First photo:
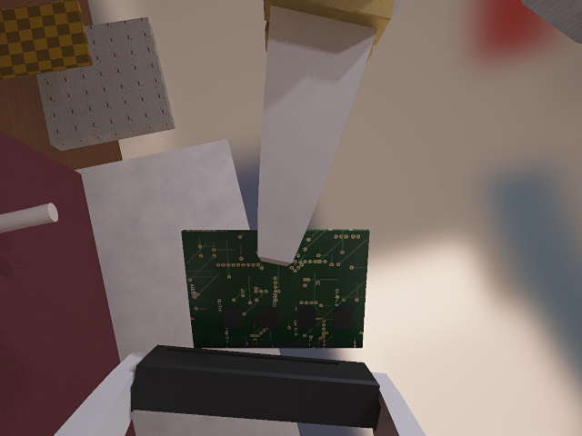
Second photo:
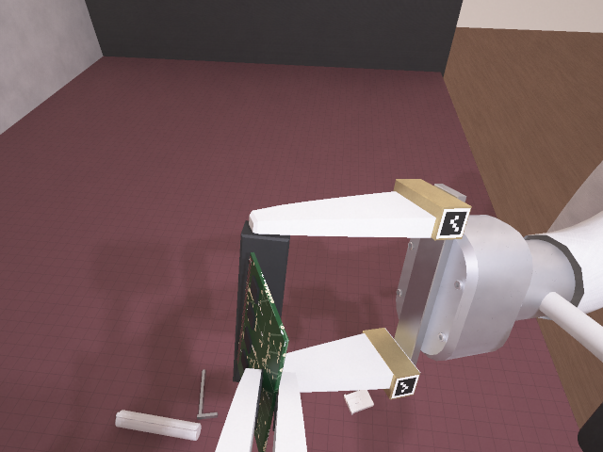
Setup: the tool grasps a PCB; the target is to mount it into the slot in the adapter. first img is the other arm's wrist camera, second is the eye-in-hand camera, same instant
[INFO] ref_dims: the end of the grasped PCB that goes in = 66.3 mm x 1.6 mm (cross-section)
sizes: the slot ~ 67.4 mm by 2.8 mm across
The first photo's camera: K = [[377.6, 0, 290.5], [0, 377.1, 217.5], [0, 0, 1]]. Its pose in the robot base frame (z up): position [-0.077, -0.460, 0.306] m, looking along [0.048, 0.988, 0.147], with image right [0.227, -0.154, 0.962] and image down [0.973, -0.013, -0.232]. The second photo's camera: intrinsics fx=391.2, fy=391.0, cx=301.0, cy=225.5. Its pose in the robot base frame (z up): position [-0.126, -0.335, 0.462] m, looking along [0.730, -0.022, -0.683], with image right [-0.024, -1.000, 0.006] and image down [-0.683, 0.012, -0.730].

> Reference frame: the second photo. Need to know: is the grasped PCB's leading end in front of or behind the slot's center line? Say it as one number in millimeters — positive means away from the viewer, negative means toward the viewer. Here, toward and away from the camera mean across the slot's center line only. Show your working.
The second photo: leading end at (244, 311), slot at (247, 322)
The first photo: leading end at (277, 347), slot at (253, 356)
Let g be the gap along the axis, d the offset away from the second photo's camera, and s the offset to the right in the second photo
s ≈ -2.3 mm
In the second photo it looks -4.6 mm out along the axis: 0.62 g + 0.78 d + 0.01 s = -4.6
In the first photo it looks 4.2 mm out along the axis: 0.95 g + 0.05 d - 0.31 s = 4.2
Solving: g = 4.2 mm, d = -9.2 mm
Answer: -9.2
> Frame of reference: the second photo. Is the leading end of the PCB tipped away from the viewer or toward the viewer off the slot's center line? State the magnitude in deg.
4 degrees toward
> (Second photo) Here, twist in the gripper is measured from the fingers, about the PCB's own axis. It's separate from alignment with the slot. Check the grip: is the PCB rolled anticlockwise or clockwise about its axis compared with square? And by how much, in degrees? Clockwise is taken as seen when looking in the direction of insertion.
3 degrees clockwise
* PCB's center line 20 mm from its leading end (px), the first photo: (276, 302)
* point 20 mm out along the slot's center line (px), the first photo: (258, 305)
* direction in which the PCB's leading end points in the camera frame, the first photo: [0.01, 0.95, 0.32]
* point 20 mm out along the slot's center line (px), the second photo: (240, 351)
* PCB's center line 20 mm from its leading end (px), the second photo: (254, 344)
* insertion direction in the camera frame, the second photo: [0.01, -0.40, 0.91]
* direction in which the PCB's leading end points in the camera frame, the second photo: [-0.32, -0.52, 0.79]
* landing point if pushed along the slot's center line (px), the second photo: (245, 306)
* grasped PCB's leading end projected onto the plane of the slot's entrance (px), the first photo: (276, 357)
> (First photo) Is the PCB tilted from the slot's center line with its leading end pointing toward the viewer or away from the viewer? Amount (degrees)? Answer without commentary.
20 degrees away
